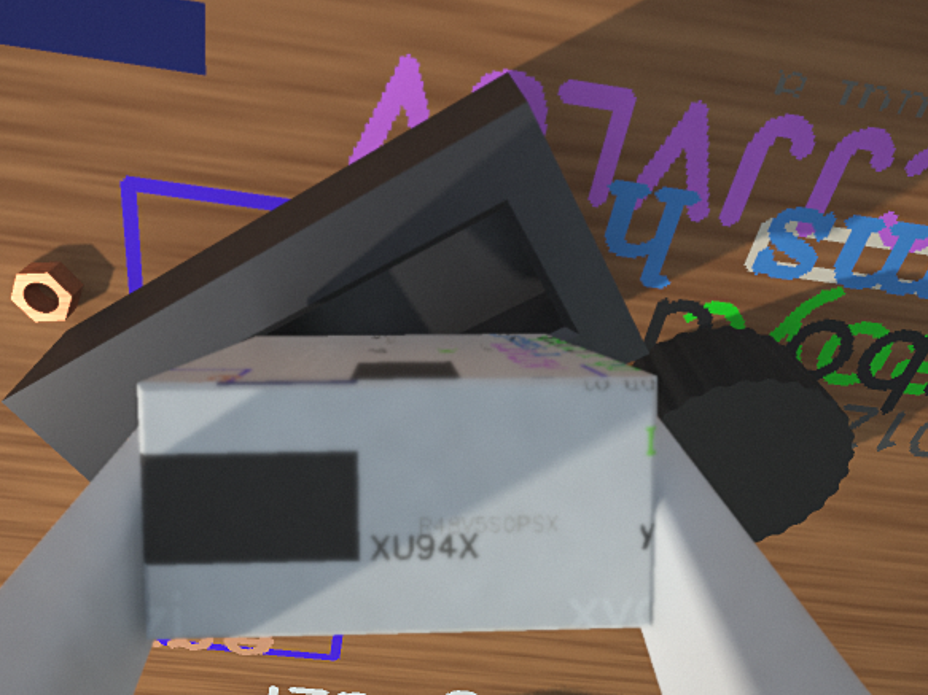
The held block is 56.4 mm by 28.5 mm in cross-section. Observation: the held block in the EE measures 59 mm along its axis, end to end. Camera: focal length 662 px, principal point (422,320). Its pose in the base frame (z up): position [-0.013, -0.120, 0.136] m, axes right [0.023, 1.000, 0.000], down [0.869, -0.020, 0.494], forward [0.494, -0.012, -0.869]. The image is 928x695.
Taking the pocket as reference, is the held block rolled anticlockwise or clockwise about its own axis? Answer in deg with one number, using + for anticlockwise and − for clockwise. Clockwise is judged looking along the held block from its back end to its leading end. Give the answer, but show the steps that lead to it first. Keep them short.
Across its leading end, its midline runs from (261,408) to (539,404)
Matched to the pocket, that would run from (281,476) to (521,336)
So it's rolled about 30° clockwise
=> -30

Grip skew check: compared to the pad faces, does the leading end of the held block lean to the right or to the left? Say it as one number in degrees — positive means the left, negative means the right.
2

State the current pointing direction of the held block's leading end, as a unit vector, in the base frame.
[0.44, -0.04, -0.90]

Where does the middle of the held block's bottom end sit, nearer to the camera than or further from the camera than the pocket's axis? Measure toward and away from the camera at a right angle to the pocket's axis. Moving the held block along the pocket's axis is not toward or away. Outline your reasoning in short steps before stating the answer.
Leading end at (401,406), pocket at (409,338)
Gap along the axis ≈ 11.3 mm
Pushed straight in, it lands at (403,374)
Its miss has a component of 36.4 px further from the camera
Scale that way ≈ 4.02 px/mm
Offset = 36.4 / 4.02 = 9.1 mm
=> further

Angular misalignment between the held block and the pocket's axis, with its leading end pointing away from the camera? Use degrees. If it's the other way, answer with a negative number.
26

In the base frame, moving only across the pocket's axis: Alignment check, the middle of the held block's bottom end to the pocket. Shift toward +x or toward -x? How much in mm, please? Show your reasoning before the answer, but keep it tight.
Move to the right ≈ 1.0 mm, along [0.07, 1.00, 0.00]
Move further from the camera ≈ -9.0 mm, along [1.00, -0.07, 0.00]
x: 1.0 × 0.07 + -9.0 × 1.0 = -8.9 mm
=> -x, 8.9 mm

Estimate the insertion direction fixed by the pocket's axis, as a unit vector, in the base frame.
[0.00, 0.00, -1.00]
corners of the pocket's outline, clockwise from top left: (253,344), (502,213), (566,331), (333,440)
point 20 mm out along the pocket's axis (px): (407,395)
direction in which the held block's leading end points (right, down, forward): [-0.03, -0.06, 1.00]
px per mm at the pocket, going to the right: 4.9
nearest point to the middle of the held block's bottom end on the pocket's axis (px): (408,368)
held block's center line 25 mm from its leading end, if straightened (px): (397,498)
